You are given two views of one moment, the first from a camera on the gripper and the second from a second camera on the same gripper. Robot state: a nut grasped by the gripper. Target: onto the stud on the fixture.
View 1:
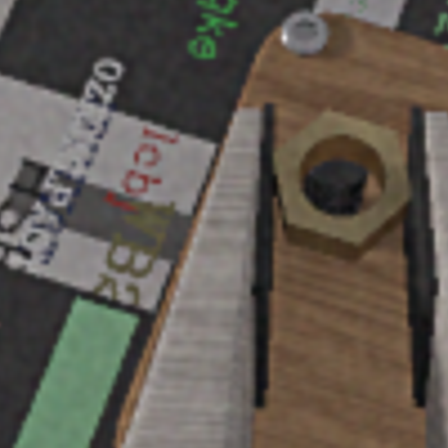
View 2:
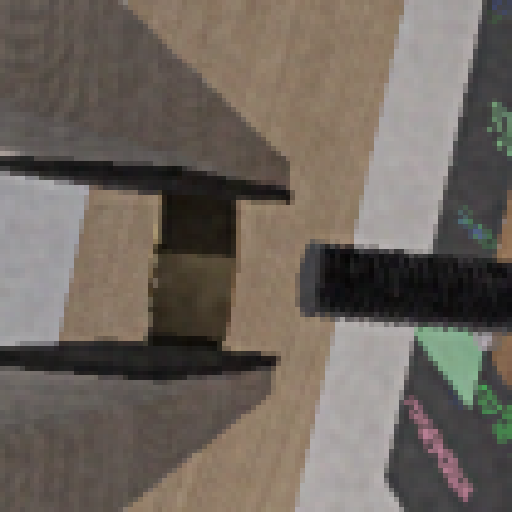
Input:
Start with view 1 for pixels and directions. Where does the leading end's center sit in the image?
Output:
(339, 198)
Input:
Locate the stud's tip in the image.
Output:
(339, 154)
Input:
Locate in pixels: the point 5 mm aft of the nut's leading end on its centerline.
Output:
(341, 181)
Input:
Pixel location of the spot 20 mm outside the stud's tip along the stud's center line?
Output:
(350, 98)
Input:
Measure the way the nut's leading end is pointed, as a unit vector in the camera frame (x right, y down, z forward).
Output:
[-0.15, 0.43, 0.89]
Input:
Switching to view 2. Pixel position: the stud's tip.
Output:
(307, 278)
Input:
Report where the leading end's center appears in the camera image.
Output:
(229, 275)
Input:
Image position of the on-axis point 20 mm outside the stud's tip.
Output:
(96, 257)
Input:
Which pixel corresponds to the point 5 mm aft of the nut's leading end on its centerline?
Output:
(172, 270)
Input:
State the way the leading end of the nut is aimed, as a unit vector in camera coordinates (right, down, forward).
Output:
[0.96, 0.11, 0.27]
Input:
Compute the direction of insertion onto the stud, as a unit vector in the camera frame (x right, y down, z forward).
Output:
[0.93, 0.12, 0.36]
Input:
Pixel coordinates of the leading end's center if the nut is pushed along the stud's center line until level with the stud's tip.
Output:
(326, 285)
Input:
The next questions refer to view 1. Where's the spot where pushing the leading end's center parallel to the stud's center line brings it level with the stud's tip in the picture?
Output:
(334, 218)
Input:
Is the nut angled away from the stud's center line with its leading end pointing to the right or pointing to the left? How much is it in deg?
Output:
Right, 1.4°
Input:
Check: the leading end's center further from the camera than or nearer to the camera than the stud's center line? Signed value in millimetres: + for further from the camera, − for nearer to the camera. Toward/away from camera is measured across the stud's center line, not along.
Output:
-7.4
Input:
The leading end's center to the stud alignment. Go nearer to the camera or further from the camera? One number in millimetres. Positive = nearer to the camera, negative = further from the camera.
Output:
-7.4
